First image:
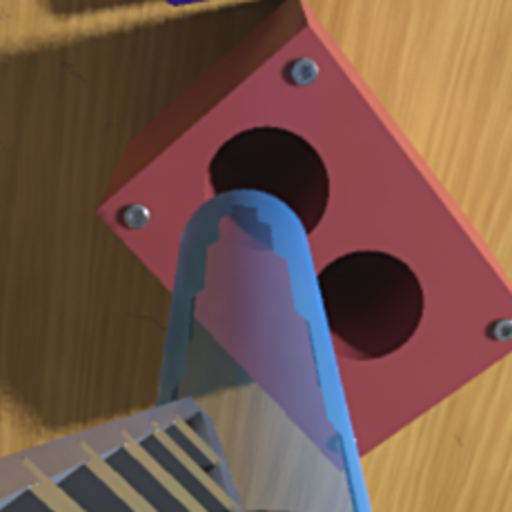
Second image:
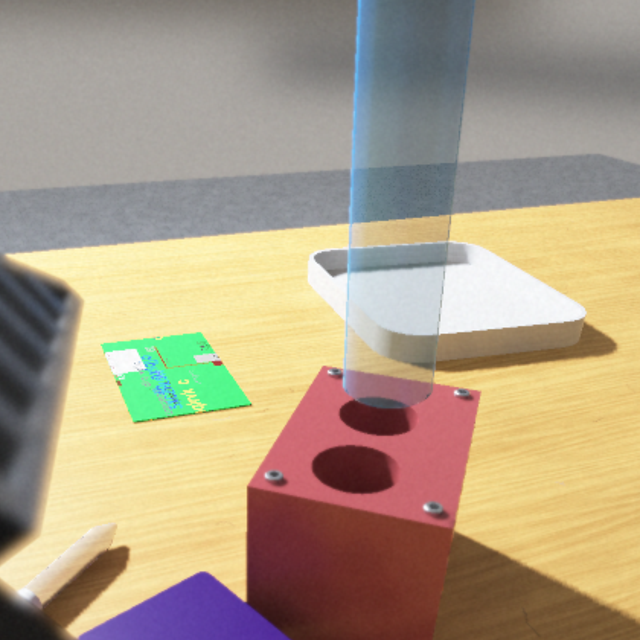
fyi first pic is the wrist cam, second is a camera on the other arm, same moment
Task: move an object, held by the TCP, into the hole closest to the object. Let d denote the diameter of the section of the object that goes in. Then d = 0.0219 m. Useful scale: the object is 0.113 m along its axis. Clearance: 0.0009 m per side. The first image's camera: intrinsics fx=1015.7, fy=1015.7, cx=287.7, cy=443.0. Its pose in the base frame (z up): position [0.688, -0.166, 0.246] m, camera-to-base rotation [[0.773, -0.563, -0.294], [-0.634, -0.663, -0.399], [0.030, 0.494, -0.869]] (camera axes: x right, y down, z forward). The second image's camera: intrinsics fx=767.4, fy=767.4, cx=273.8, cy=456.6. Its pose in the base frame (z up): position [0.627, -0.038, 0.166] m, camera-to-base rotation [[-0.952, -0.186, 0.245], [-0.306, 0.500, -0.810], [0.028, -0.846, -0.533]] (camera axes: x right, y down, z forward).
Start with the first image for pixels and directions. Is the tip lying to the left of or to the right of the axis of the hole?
left
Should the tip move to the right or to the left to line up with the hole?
right
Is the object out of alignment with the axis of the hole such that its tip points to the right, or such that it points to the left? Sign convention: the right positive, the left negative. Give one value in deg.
-1
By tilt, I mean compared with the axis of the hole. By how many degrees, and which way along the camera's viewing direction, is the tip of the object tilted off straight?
2° away from the camera
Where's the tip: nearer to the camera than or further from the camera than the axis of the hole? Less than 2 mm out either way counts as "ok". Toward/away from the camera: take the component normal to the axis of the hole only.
further
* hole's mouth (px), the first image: (267, 190)
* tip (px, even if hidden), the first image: (244, 252)
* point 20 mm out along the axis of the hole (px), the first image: (268, 222)
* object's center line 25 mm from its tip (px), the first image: (246, 303)
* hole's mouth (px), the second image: (356, 468)
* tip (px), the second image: (387, 389)
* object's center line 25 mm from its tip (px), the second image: (394, 292)
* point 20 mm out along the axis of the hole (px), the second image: (362, 401)
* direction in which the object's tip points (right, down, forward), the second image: [0.01, 0.85, 0.53]
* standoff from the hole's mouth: 24.4 mm
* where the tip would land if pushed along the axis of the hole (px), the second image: (377, 472)
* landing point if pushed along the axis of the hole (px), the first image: (245, 210)
